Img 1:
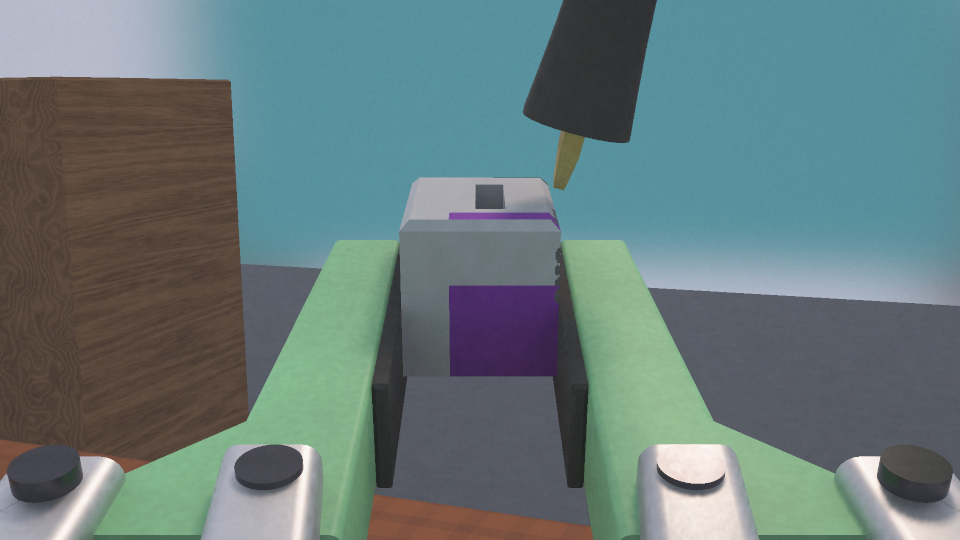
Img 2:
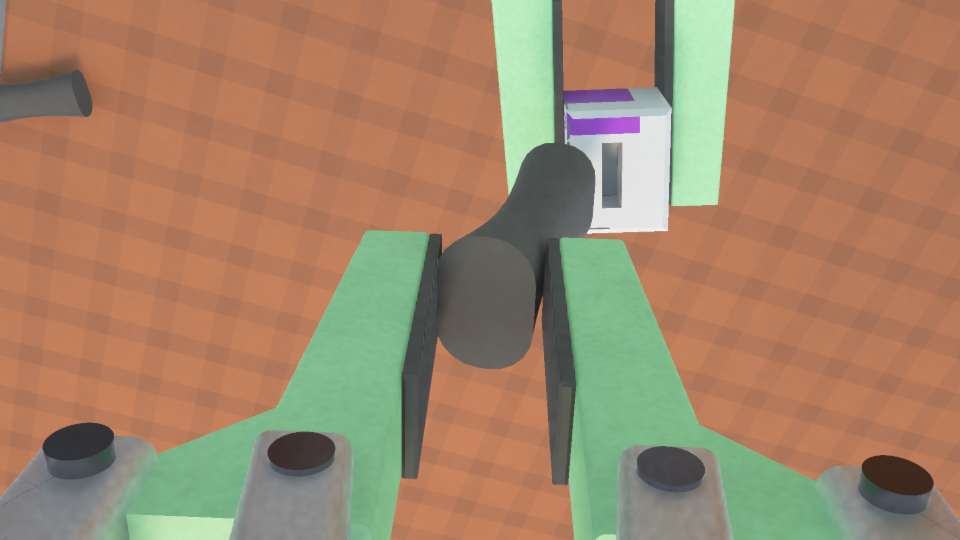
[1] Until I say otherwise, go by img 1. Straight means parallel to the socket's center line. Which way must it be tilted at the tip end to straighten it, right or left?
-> right
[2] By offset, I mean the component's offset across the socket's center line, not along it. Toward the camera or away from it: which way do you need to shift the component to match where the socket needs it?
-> Toward
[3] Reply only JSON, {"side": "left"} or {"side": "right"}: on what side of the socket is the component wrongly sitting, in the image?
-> {"side": "right"}
